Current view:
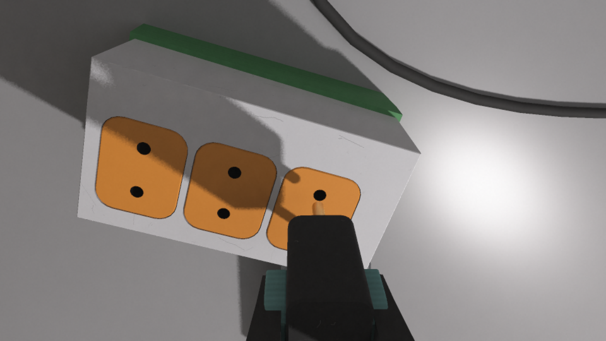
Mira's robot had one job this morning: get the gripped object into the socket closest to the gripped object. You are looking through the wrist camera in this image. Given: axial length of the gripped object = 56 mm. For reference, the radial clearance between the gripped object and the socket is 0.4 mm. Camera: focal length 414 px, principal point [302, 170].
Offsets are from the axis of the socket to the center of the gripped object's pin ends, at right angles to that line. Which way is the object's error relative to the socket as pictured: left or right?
Right
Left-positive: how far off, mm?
-2 mm
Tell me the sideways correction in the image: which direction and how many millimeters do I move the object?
Left, 2 mm
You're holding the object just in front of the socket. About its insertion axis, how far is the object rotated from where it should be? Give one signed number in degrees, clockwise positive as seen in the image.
-17°
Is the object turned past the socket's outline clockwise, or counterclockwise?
counterclockwise
